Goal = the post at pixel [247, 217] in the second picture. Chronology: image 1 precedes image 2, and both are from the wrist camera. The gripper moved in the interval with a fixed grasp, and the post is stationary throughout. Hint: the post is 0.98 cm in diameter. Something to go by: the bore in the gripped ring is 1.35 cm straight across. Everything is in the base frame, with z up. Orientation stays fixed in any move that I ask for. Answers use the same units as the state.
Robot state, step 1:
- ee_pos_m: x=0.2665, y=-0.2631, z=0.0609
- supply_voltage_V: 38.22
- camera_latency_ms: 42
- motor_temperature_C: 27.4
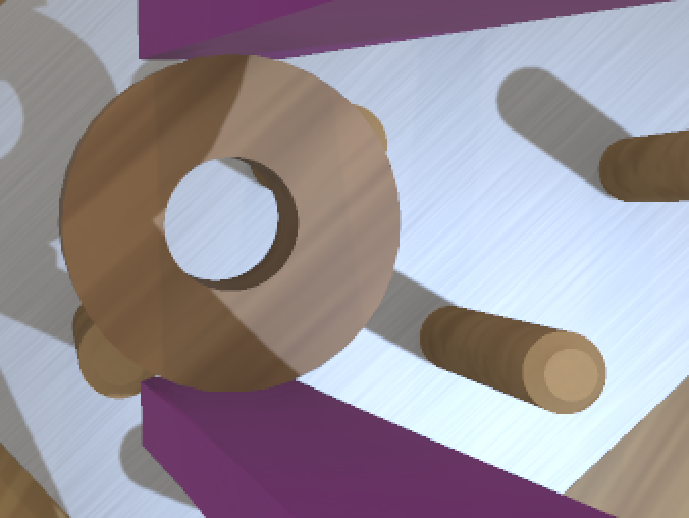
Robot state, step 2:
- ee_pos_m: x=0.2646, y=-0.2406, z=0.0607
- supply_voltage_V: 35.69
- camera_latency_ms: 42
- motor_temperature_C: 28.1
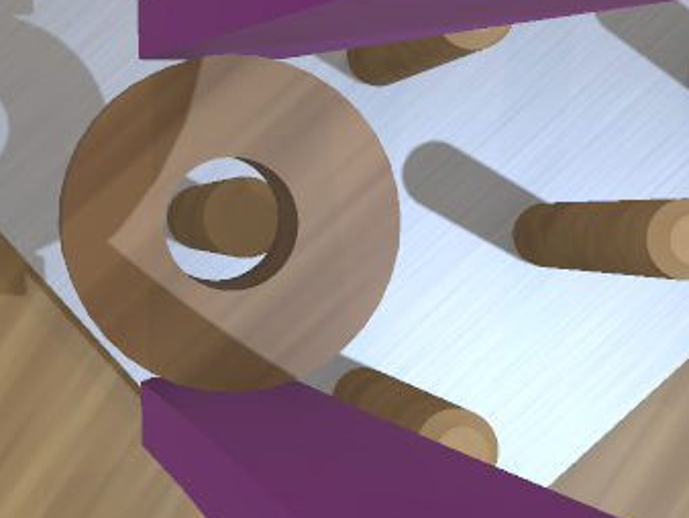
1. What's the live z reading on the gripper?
0.0607 m
